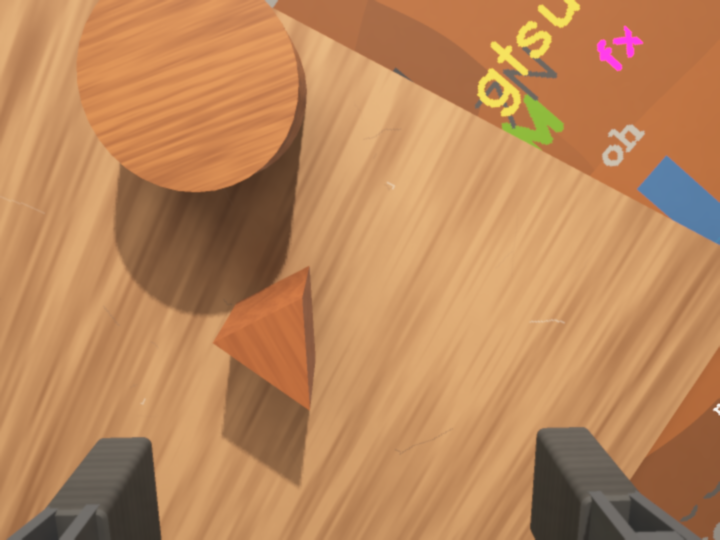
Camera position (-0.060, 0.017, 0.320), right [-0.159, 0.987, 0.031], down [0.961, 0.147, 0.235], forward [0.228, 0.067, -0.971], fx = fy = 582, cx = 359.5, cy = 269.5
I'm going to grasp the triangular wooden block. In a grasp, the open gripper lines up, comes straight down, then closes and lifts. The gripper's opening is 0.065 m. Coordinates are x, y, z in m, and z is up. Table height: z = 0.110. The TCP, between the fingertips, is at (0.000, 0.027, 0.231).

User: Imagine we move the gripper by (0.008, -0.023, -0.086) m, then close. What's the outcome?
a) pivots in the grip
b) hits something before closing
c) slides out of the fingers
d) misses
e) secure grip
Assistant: e

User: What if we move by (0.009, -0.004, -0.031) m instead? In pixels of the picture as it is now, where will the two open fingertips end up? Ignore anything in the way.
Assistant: (178, 441) and (462, 434)

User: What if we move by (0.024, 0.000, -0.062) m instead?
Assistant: (217, 432) and (445, 427)

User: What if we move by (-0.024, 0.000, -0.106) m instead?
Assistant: (259, 239) and (449, 236)

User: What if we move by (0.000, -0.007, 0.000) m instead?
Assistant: (116, 485) and (493, 475)

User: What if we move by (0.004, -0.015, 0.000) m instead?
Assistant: (66, 499) and (443, 489)

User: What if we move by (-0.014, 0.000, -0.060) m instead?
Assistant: (230, 309) and (472, 305)

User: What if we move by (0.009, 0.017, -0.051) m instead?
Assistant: (280, 411) and (526, 406)
